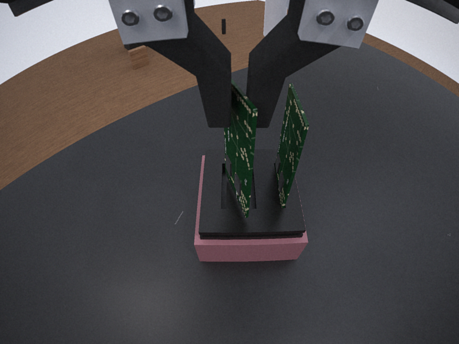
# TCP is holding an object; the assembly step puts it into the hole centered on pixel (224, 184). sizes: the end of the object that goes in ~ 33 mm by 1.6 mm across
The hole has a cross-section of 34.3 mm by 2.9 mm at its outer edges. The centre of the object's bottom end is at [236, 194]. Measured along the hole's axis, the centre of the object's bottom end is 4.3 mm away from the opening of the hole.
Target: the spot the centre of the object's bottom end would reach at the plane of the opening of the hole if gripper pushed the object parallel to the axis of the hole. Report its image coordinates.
[236, 198]
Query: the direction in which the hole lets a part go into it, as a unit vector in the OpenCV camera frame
[0.01, 0.65, 0.76]
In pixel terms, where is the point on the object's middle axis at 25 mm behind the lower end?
[236, 162]
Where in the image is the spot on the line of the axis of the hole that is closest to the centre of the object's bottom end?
[223, 180]
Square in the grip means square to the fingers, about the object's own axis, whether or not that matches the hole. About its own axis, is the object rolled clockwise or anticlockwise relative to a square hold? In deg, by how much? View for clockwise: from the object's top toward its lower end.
19° anticlockwise
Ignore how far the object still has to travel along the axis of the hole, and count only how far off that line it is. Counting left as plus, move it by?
6.9 mm
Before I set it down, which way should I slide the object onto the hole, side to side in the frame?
Left
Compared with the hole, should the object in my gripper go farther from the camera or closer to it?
It should go farther from the camera.
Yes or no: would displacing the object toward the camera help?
No
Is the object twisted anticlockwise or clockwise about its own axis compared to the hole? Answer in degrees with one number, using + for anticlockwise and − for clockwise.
19
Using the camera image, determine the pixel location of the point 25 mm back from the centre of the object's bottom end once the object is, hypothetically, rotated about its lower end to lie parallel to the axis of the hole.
[236, 163]
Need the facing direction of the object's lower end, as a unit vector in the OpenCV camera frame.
[0.01, 0.68, 0.73]
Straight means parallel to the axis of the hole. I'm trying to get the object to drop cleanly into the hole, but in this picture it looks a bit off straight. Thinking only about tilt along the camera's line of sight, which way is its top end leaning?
Away from the camera
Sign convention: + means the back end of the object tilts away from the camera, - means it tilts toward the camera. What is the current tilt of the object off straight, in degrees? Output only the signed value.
+2
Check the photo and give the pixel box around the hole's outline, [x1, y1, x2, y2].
[221, 163, 226, 208]
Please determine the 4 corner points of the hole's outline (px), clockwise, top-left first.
[222, 163], [226, 163], [226, 208], [221, 208]
